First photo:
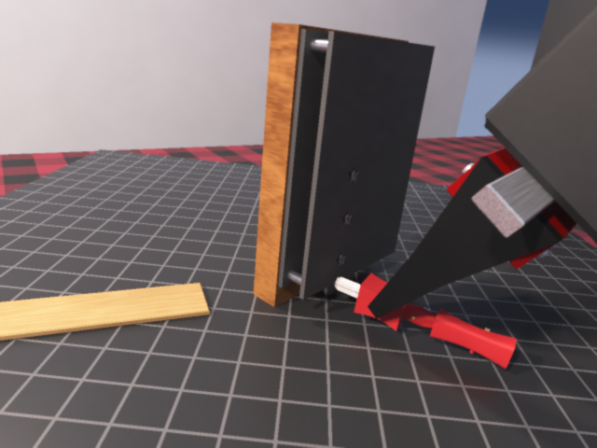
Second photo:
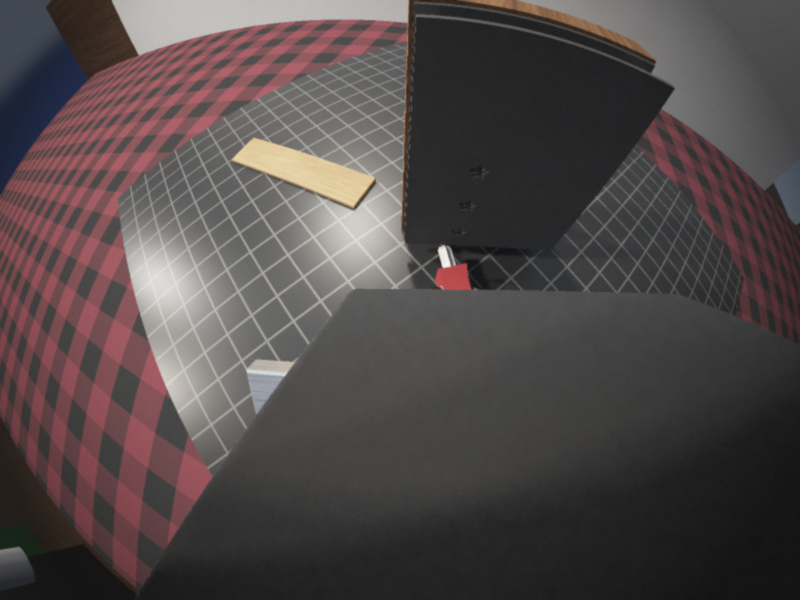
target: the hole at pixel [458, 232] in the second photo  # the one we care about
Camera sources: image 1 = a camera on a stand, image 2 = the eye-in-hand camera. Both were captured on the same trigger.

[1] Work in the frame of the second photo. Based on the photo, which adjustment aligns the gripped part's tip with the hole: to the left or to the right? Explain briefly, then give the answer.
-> Leading end at x=443, y=247, hole at x=458, y=232
Gap along the axis ≈ 3.9 mm
Pushed straight in, it lands at x=443, y=240
Its miss has a component of 16.3 px to the left
Scale that way ≈ 1.95 px/mm
Offset = 16.3 / 1.95 = 8.4 mm
Answer: Right

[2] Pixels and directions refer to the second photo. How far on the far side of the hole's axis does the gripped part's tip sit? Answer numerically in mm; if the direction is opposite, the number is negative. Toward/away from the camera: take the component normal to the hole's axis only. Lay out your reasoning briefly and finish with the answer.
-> The second photo: leading end at x=443, y=247, hole at x=458, y=232
The first photo: leading end at x=336, y=281, hole at x=340, y=259
Let g be the gap along the axis, d the offset away from the second photo's camera, and s the offset to the right in the second photo
s ≈ -8.4 mm
In the second photo it looks 7.0 mm out along the axis: 0.85 g + 0.53 d + 0.02 s = 7.0
In the first photo it looks 10.9 mm across the axis (down is positive): 0.75 d - 0.66 s = 10.9
Solving: g = 4.0 mm, d = 7.1 mm
Answer: 7.1
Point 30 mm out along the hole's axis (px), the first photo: x=392, y=283
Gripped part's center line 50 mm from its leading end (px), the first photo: x=436, y=323
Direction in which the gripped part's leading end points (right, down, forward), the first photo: [-0.86, -0.32, 0.40]
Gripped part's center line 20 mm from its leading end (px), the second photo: x=453, y=282
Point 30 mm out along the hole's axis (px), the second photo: x=463, y=287
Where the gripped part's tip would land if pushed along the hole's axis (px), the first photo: x=330, y=278

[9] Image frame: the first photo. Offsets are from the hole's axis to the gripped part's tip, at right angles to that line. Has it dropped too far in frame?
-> Yes

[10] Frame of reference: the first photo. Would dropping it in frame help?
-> No
